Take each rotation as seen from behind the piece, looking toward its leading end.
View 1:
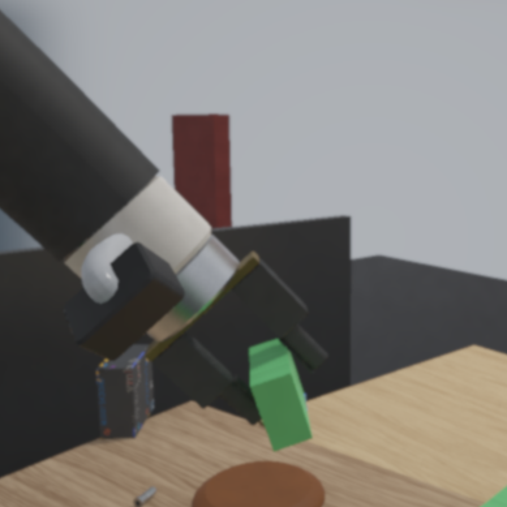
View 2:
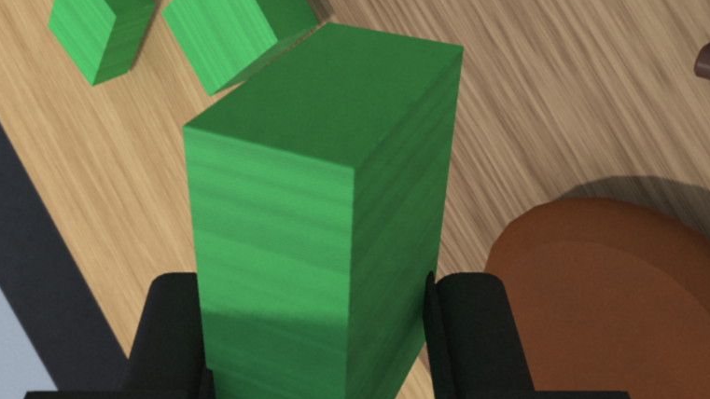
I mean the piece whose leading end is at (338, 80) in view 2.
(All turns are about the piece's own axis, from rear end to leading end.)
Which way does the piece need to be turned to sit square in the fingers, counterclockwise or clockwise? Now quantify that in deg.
Clockwise, 25°

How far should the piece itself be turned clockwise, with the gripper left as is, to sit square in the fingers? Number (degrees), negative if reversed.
+25
